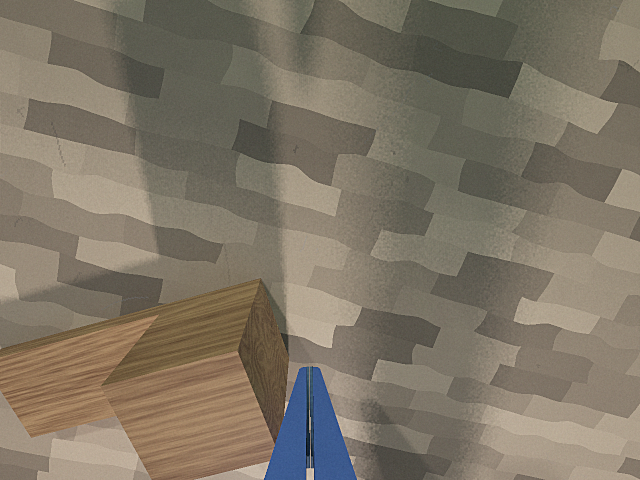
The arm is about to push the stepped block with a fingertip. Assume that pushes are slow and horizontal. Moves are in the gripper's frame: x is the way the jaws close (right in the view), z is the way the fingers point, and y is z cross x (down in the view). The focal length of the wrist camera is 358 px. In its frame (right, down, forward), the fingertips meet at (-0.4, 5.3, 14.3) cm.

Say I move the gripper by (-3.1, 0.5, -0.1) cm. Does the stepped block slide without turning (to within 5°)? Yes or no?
Yes

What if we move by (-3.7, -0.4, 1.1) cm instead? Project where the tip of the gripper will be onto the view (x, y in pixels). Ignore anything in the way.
(221, 346)

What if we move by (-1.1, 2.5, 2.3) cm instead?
(287, 375)

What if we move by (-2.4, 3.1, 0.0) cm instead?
(253, 427)

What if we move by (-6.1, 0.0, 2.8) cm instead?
(178, 328)
